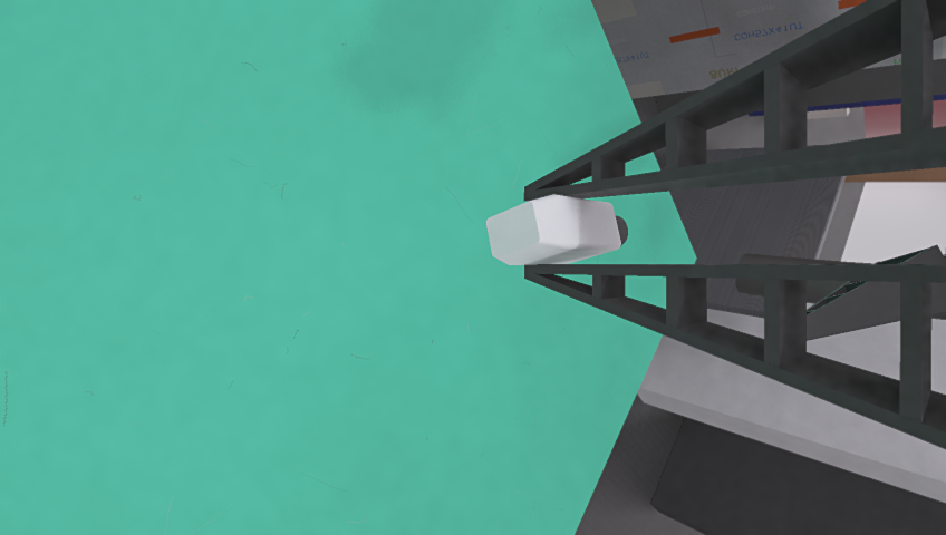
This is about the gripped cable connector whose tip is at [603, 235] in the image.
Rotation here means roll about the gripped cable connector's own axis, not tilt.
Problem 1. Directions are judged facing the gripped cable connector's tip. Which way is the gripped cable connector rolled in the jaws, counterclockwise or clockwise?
Clockwise

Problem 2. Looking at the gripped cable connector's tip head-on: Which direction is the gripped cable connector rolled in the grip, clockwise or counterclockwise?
Clockwise

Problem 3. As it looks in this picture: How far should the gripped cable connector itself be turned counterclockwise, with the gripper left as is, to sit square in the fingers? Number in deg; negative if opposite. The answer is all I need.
-14
